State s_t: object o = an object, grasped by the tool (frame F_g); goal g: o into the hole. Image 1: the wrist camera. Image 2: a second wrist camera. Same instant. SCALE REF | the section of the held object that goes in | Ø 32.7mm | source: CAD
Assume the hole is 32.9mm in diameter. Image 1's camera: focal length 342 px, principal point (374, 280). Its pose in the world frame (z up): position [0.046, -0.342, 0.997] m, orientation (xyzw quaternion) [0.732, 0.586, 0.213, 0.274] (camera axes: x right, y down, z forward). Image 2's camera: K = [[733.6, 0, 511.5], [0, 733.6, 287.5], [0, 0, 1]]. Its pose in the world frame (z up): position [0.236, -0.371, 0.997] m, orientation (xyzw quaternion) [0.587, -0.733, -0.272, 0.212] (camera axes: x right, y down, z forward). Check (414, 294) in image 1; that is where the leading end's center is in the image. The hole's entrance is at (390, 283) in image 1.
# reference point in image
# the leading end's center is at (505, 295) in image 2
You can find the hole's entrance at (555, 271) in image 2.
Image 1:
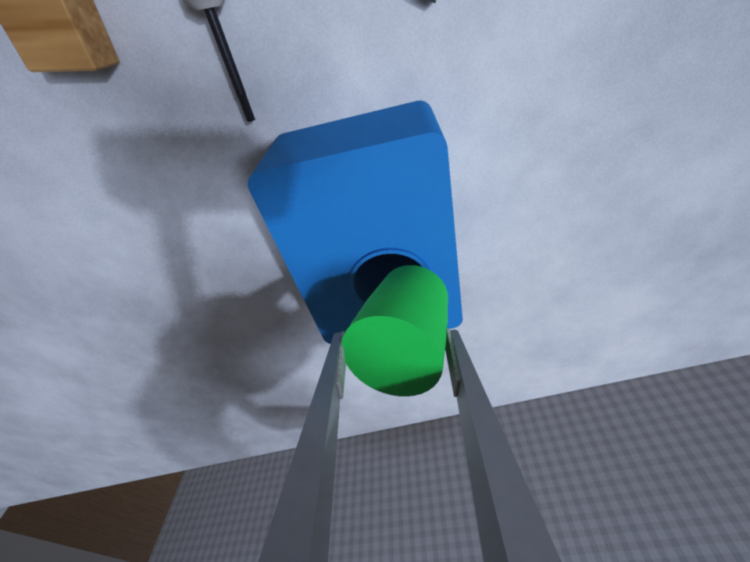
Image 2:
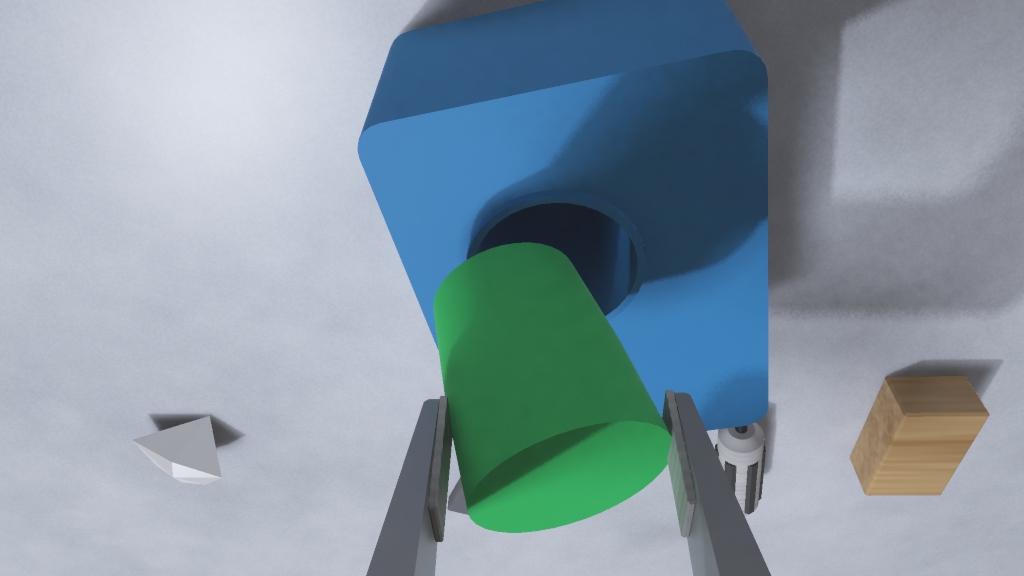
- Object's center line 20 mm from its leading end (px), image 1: (403, 322)
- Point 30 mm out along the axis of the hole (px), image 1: (392, 335)
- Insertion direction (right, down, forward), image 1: [0.01, -0.65, 0.76]
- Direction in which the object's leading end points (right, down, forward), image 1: [0.29, -0.49, 0.82]
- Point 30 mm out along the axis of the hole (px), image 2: (561, 382)
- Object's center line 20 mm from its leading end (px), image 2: (535, 379)
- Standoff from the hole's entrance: 7.5 mm
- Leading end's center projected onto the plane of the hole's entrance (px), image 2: (506, 271)
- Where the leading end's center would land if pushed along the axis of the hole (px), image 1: (412, 283)
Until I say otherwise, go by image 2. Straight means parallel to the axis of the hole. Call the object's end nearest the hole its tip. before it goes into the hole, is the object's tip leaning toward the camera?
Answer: yes
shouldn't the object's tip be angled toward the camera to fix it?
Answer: no
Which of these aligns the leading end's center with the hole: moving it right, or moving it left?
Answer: Right
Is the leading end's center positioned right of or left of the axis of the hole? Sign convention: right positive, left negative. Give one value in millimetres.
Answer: -10.0
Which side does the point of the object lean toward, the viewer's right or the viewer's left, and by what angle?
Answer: The viewer's left, 16°
